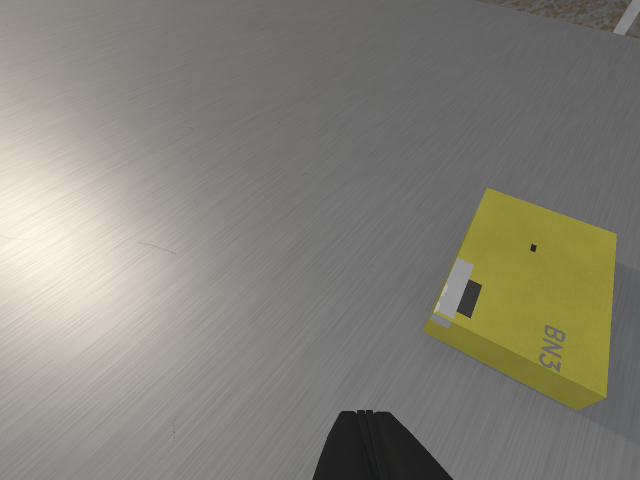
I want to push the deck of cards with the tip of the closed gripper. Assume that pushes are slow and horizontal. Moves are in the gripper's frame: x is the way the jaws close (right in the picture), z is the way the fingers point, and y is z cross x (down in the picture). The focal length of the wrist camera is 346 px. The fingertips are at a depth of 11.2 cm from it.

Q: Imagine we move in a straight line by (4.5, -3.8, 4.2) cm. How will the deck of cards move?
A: It slides, and turns clockwise by about 15° (seen from above).

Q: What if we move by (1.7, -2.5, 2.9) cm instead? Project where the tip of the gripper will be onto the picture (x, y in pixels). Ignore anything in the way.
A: (400, 324)

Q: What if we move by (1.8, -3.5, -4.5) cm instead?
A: (505, 426)
